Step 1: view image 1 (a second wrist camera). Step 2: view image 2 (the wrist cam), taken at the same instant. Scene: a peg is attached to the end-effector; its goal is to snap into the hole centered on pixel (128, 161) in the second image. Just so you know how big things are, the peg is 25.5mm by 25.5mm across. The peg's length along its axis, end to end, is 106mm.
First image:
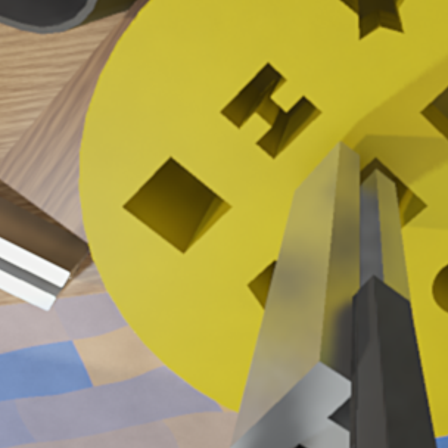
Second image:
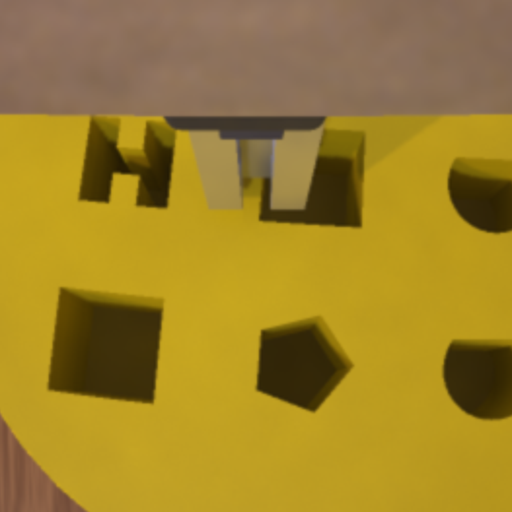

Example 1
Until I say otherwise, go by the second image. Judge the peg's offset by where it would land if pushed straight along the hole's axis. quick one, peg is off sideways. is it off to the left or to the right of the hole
to the right
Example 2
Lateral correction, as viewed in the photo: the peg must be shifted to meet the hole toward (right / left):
Left
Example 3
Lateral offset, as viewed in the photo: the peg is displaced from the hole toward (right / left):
Right
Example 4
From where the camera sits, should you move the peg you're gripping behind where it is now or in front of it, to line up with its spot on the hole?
Behind
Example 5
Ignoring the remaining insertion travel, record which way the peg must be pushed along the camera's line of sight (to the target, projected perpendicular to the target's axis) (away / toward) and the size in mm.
Away, 13 mm
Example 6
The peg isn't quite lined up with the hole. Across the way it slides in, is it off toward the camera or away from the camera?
toward
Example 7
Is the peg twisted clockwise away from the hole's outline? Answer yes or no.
No
